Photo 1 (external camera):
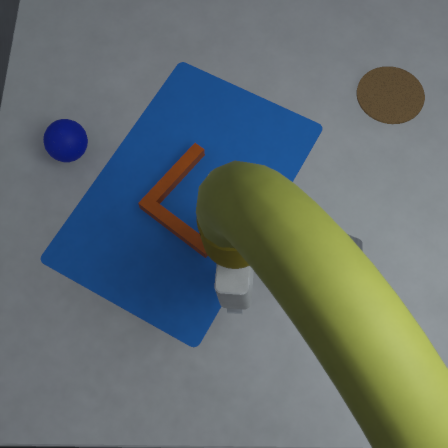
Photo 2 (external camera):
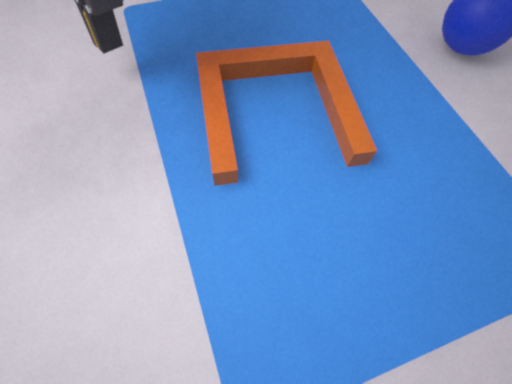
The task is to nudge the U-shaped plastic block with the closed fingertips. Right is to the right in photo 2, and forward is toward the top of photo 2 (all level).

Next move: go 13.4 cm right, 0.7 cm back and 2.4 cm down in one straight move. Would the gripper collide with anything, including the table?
Yes
